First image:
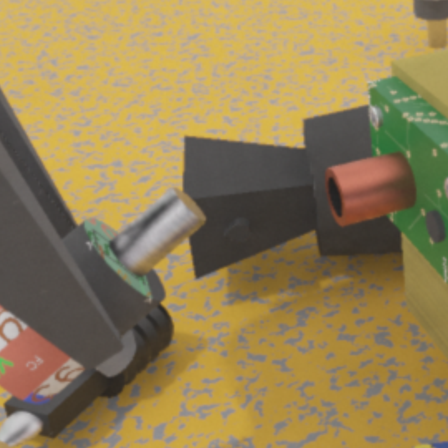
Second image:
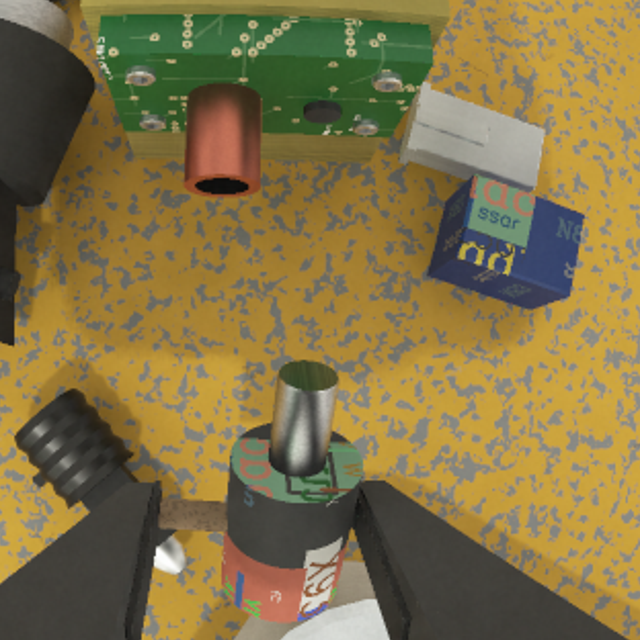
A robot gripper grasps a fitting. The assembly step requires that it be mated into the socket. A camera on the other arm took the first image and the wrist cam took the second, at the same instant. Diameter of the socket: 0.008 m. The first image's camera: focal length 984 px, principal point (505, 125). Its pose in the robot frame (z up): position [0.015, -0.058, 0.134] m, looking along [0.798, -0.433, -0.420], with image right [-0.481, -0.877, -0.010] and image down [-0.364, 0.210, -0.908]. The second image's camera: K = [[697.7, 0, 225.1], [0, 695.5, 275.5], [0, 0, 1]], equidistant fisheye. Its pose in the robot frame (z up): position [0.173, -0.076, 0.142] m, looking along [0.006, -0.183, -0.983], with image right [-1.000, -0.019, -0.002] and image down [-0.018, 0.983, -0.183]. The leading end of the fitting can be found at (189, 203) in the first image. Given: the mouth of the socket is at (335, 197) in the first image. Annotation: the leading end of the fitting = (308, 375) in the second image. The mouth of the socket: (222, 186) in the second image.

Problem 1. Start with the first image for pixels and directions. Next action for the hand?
Swing the fitting's rear end 28° up in the image and 20° closer to the camera, pivoting on its tip. Move the fitting 5 mm down in the image and 16 mm farther from the camera. Then push it straight in.
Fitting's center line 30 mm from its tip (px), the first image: (44, 330)
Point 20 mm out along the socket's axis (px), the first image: (229, 223)
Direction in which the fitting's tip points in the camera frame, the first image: [0.74, -0.66, 0.10]
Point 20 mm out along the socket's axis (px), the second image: (219, 322)
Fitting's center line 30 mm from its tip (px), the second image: (284, 546)
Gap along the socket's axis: 28 mm
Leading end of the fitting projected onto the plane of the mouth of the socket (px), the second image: (307, 160)
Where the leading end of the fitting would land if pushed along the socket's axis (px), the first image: (351, 164)
